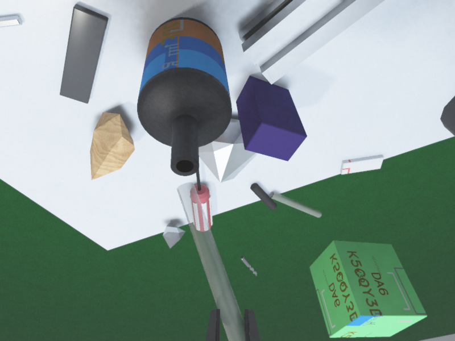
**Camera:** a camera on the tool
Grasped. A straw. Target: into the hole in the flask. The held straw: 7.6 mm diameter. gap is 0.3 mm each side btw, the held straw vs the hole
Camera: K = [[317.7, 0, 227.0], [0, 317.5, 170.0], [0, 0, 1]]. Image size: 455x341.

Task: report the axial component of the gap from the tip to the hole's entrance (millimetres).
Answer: 14 mm

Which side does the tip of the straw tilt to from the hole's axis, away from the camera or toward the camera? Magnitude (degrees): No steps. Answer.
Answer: Toward, 22°

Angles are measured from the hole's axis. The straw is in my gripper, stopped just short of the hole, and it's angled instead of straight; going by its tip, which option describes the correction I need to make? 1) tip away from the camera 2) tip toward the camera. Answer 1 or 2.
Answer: 1

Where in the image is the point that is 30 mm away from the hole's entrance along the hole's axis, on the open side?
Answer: (184, 220)

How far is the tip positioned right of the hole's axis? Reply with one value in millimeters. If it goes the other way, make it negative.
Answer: 0

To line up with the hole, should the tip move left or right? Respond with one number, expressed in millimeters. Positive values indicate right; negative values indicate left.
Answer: 0

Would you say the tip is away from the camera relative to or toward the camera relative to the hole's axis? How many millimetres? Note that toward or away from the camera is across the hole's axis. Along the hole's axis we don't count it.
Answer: Toward, 2 mm

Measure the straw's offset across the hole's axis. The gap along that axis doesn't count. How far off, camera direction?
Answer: 2 mm too close to the camera.

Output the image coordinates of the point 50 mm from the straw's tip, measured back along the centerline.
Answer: (226, 304)

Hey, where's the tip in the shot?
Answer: (185, 186)

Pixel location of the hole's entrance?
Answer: (184, 166)

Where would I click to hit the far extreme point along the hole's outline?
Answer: (184, 172)

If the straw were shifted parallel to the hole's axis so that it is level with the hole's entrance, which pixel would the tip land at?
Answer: (185, 163)

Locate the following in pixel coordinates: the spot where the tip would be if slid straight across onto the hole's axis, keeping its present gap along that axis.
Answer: (184, 188)

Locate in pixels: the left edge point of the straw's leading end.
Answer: (176, 188)

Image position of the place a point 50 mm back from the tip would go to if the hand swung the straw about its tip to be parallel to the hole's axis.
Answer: (184, 304)
